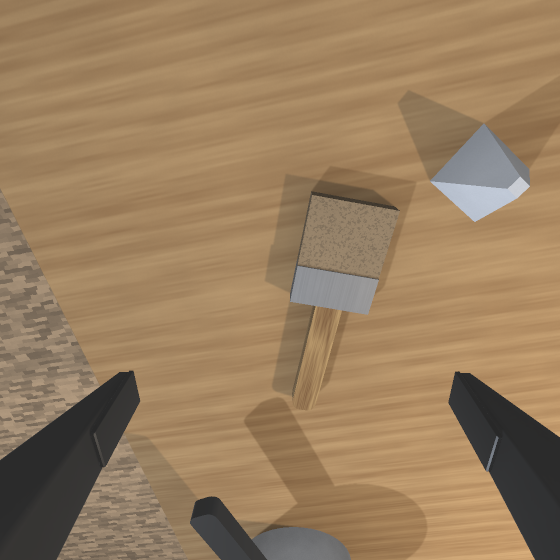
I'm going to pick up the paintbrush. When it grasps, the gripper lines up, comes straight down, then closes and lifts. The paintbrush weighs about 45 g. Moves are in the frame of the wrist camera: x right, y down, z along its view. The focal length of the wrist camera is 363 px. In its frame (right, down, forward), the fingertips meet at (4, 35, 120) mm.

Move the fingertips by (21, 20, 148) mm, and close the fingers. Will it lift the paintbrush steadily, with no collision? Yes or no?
Yes

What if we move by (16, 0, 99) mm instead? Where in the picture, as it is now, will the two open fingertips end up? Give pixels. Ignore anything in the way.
(227, 338) and (400, 338)
